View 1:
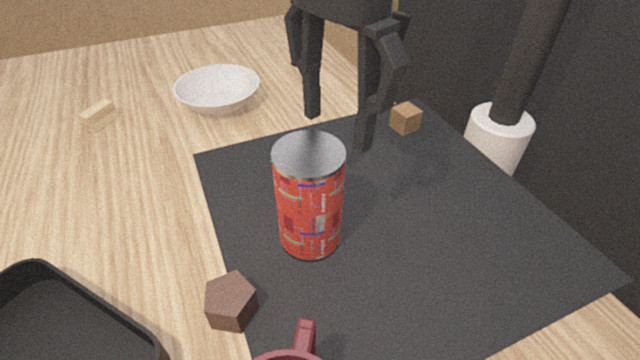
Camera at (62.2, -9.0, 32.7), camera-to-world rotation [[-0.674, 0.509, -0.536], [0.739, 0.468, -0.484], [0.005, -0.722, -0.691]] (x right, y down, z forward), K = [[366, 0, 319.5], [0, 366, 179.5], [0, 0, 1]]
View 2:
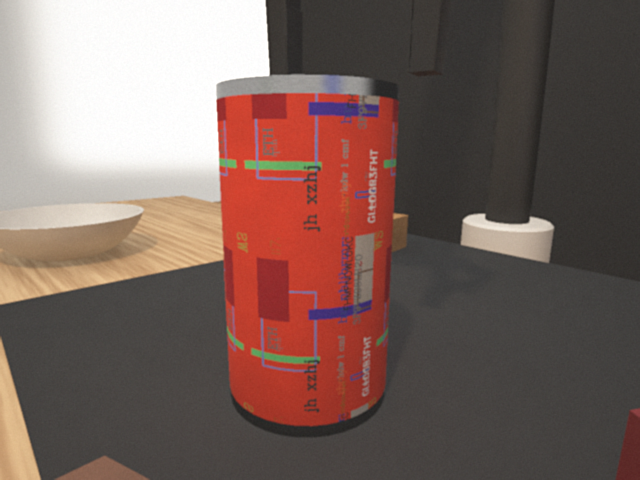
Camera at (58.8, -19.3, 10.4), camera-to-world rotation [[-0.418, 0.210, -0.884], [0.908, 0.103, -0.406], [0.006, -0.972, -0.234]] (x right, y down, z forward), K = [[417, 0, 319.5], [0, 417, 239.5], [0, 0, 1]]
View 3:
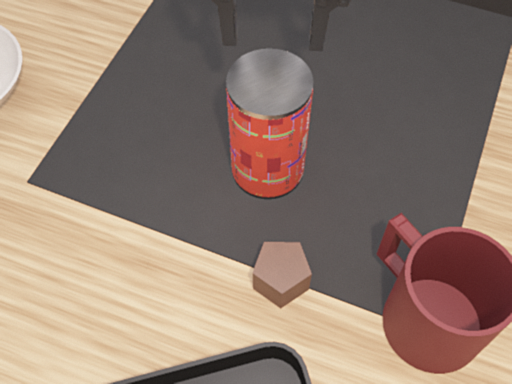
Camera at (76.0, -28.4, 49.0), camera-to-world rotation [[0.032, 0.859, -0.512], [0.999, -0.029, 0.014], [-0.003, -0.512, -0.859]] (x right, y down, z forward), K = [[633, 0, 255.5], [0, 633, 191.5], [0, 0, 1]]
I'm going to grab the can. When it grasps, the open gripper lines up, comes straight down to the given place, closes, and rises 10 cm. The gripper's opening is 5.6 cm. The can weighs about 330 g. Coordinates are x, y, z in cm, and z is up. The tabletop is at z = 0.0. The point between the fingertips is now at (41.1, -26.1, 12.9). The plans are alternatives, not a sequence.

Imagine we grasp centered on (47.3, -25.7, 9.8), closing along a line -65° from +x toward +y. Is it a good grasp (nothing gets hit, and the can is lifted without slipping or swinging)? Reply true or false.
false

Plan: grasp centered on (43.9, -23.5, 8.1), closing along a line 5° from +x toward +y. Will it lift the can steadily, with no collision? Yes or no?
No

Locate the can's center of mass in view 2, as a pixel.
(308, 249)

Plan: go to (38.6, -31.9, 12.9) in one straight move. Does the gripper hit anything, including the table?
No

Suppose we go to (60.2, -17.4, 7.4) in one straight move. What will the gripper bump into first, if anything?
The can

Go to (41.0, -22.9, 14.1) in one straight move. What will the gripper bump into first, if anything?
Nothing
